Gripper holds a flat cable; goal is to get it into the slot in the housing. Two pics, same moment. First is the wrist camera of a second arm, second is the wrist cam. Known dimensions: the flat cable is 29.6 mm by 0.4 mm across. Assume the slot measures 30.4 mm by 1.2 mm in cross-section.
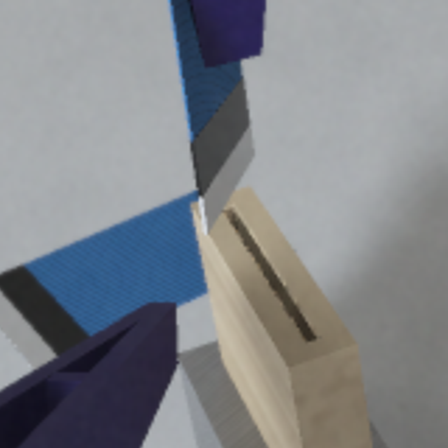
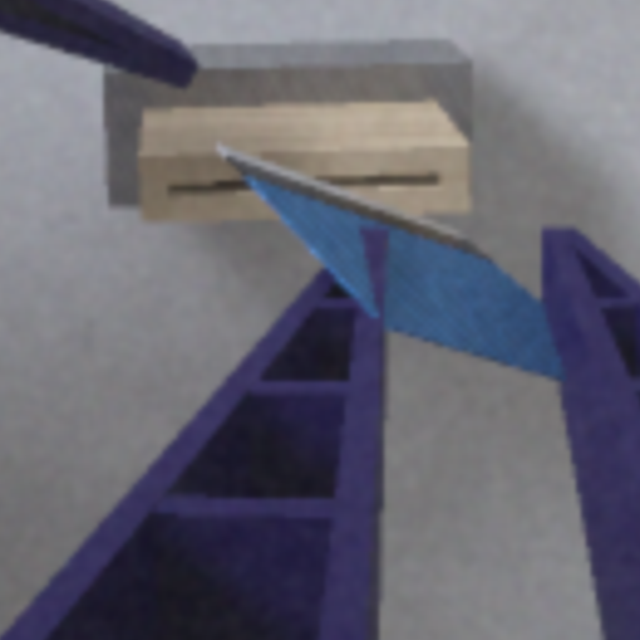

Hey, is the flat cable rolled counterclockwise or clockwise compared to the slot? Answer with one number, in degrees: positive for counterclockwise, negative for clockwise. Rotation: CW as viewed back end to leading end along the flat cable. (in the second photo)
-25

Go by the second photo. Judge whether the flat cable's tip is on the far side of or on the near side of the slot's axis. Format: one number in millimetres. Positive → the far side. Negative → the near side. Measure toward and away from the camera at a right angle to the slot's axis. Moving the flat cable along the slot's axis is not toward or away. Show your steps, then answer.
The second photo: leading end at [339, 190], slot at [306, 184]
The first photo: leading end at [231, 191], slot at [267, 268]
Let g be the gap along the axis, d the offset away from the second photo's camera, and s the offset to the right in the second photo
s ≈ 3.2 mm
In the second photo it looks 1.6 mm out along the axis: 0.27 g + 0.96 d - 0.03 s = 1.6
In the first photo it looks 9.2 mm out along the axis: 0.83 g + 0.29 d + 0.48 s = 9.2
Solving: g = 9.6 mm, d = -0.9 mm
So: -0.9

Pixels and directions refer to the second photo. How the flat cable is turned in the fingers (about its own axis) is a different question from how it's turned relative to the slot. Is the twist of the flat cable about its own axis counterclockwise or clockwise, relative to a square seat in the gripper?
clockwise

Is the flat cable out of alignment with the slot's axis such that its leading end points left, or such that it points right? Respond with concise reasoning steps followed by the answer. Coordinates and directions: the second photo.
Leading end at [339, 190]
30 mm back along its center line: [455, 297]
If it were straight, that would be at [373, 277]
The difference has a component of 70.9 px right
At about 11.37 px/mm, that's 70.9 / 11.37 = 6.2 mm
Its back end leans asin(6.2 / 30) = 12° that way, so its leading end points left
So: left

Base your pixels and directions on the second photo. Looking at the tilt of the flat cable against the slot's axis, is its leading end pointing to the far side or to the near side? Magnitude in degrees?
near side, 9°
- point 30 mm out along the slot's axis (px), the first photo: [225, 34]
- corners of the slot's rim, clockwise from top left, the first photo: [223, 208], [233, 205], [317, 336], [306, 340]
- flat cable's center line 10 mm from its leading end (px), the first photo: [218, 106]
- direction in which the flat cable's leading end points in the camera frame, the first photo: [0.10, 0.96, 0.24]
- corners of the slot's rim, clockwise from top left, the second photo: [170, 183], [440, 174], [440, 185], [170, 194]
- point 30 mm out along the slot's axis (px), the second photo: [331, 265]
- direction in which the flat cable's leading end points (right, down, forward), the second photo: [-0.38, -0.23, 0.90]
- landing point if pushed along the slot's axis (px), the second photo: [330, 168]
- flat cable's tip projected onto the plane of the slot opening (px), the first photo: [244, 261]
